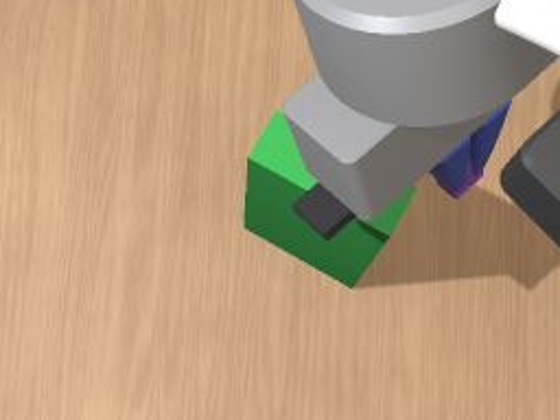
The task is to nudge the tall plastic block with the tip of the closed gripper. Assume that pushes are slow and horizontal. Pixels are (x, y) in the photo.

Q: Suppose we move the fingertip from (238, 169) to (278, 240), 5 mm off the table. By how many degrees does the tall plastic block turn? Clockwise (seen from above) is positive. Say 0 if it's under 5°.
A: -12
